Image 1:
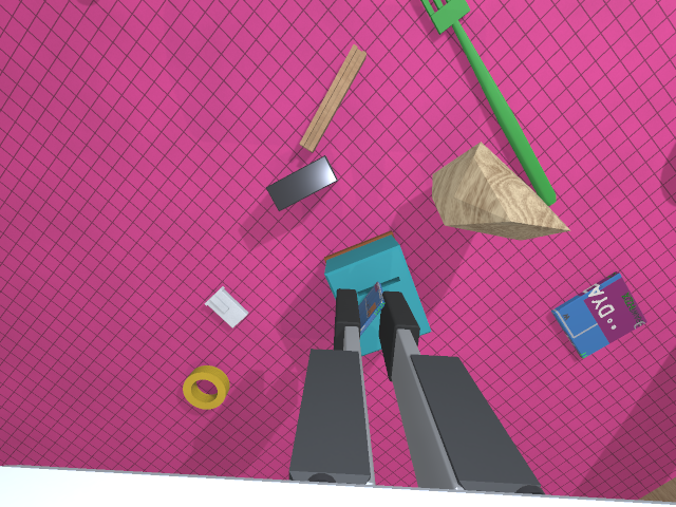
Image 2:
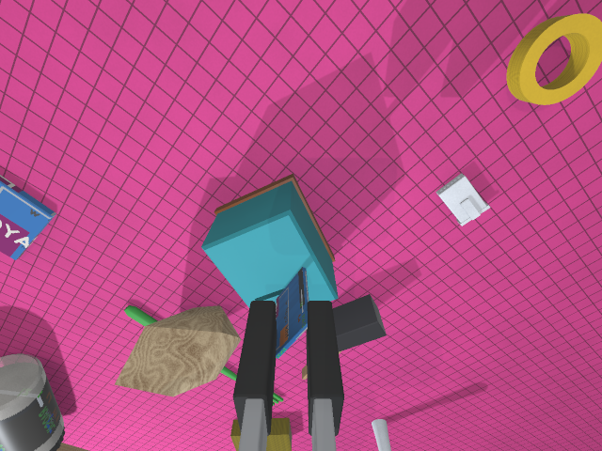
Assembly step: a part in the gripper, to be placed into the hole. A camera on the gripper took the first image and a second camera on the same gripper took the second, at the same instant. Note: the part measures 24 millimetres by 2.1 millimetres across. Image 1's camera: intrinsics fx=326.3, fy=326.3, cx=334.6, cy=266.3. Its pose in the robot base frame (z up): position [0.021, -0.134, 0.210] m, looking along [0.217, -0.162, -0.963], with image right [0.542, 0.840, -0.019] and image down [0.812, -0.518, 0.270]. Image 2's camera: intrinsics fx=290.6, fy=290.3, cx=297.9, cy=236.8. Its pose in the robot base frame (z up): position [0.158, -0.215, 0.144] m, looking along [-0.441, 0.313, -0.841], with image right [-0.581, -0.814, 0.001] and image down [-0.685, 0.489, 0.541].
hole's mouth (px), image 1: (378, 286)
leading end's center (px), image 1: (366, 298)
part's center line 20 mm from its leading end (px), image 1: (367, 312)
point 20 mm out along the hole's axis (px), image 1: (382, 299)
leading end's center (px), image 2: (290, 284)
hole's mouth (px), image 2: (277, 293)
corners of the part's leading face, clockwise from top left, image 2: (302, 266), (306, 268), (279, 300), (276, 298)
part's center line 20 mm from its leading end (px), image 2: (291, 317)
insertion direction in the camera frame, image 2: [0.00, -0.54, 0.84]
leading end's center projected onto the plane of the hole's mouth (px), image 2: (290, 282)
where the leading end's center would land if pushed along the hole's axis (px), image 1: (365, 298)
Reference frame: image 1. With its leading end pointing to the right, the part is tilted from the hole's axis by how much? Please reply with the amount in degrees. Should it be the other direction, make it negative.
+1
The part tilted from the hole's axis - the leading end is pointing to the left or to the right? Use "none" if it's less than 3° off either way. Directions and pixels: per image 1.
none
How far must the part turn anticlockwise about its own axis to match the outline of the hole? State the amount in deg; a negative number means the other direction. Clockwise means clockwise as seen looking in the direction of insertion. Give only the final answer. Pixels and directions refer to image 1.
-33
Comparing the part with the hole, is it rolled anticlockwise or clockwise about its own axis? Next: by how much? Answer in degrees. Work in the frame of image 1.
33° anticlockwise
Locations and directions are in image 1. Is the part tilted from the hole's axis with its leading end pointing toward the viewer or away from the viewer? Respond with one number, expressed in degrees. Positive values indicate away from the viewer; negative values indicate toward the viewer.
+2
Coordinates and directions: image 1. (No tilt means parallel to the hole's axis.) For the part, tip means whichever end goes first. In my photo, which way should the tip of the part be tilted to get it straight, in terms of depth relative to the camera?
Toward the camera
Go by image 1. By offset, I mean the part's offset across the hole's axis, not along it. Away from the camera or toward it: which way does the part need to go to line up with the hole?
toward
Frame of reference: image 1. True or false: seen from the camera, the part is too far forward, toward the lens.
False
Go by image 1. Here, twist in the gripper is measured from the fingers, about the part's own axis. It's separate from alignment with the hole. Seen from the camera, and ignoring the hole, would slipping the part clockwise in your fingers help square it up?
No
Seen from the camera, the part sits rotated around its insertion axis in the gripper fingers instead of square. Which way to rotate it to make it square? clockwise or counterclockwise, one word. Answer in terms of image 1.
counterclockwise
